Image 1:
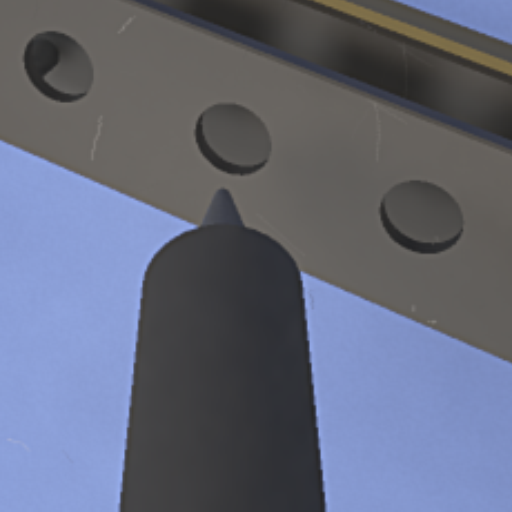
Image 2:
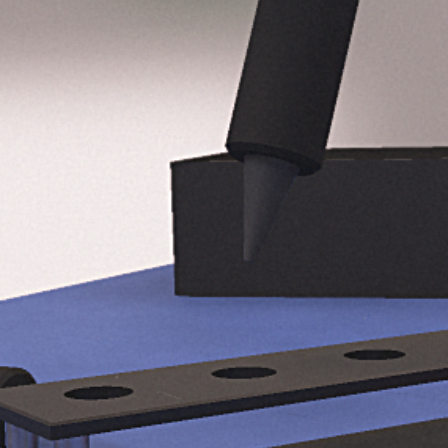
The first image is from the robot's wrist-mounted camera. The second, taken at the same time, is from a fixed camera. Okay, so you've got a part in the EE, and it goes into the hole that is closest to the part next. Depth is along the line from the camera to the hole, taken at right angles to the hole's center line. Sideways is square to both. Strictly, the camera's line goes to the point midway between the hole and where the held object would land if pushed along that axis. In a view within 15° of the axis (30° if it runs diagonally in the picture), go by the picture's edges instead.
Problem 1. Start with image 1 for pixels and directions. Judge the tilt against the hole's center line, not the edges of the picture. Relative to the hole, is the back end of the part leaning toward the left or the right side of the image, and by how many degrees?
Toward the right side, 17.7 degrees

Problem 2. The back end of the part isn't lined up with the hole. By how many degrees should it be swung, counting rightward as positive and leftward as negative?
-17.7°

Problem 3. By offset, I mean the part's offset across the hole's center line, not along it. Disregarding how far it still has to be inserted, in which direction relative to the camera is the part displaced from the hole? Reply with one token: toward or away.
toward

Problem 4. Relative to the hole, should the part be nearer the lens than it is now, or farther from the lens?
Farther

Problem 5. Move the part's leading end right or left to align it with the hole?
left

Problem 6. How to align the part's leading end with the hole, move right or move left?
left

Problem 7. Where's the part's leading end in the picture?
(222, 195)

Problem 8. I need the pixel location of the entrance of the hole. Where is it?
(232, 139)

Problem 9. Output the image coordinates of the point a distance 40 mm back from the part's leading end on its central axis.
(222, 475)

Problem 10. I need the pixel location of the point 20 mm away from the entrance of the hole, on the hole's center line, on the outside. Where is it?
(171, 224)

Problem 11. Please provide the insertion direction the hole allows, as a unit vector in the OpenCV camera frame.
[0.35, -0.35, 0.87]

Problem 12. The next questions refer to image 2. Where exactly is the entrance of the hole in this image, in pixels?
(244, 372)

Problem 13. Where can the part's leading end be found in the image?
(249, 261)

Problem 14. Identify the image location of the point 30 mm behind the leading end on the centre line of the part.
(291, 78)

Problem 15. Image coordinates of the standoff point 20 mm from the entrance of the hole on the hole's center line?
(240, 244)

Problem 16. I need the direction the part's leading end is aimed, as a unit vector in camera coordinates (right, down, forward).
[-0.22, 0.97, -0.09]

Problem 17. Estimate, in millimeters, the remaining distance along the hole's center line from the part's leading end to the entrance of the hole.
16.7 mm

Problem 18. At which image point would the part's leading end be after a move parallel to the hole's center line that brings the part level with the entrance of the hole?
(252, 366)

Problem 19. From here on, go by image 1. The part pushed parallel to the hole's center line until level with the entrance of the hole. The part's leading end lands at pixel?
(269, 125)

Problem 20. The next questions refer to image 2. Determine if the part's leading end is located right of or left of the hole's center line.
right
